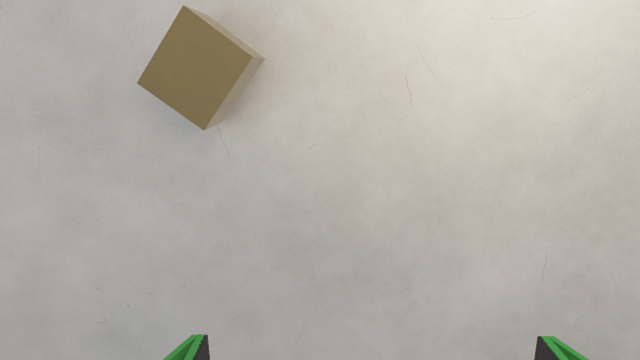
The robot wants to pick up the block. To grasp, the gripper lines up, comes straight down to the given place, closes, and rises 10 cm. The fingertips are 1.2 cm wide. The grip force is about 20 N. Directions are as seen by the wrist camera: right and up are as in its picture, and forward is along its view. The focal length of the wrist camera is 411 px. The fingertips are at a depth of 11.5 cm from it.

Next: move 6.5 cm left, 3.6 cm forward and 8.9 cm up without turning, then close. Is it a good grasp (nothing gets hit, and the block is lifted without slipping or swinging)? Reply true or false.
true
